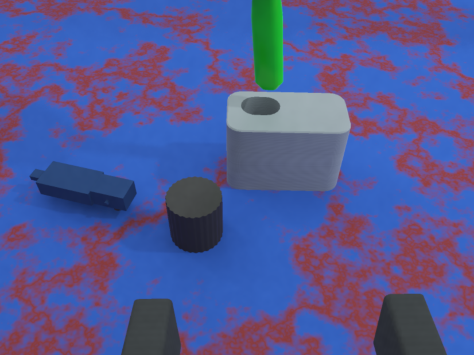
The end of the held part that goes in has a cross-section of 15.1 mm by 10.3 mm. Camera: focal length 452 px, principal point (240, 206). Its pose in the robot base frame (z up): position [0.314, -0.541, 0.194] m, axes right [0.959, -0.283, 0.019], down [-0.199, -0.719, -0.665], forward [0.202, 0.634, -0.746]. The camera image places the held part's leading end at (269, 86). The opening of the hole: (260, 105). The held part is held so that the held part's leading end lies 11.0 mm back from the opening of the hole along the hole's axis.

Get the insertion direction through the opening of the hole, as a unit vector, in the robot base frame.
[0.00, 0.00, -1.00]

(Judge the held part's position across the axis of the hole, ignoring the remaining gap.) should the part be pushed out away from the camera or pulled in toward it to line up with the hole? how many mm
pulled in toward the camera, 2 mm

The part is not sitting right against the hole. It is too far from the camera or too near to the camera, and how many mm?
Too far from the camera, by 2 mm.

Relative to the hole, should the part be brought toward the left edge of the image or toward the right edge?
It should be brought toward the left edge.

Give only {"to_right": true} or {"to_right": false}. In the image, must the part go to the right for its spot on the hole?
{"to_right": false}

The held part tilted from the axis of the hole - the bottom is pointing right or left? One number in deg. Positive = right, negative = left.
5

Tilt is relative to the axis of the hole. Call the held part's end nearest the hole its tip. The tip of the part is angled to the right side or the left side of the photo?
It is angled to the right side.

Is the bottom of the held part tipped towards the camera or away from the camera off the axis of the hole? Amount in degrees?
Away, 1°

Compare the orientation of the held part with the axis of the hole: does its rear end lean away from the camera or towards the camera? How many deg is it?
Towards, 1°

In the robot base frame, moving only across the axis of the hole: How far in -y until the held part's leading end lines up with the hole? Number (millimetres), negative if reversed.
1

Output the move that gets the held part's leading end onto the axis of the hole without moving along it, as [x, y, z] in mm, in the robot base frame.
[-4.5, -0.5, 0.0]

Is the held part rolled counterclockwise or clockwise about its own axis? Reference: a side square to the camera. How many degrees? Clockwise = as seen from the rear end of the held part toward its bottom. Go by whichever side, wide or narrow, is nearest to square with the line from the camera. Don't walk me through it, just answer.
Clockwise, 12°
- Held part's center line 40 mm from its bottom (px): (266, 14)
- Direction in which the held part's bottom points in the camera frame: [0.08, 0.66, 0.75]
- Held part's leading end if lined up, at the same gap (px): (261, 88)
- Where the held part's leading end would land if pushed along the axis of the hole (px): (268, 103)
